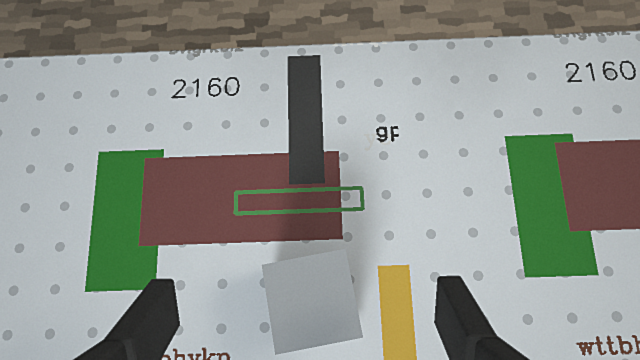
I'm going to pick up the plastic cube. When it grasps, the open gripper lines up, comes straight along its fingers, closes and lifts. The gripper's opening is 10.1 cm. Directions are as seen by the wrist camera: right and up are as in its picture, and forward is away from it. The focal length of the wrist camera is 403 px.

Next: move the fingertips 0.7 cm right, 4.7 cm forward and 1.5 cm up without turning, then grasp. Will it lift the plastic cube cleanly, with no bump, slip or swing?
No.

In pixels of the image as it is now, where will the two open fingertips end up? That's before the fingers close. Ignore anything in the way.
(224, 244) and (423, 242)
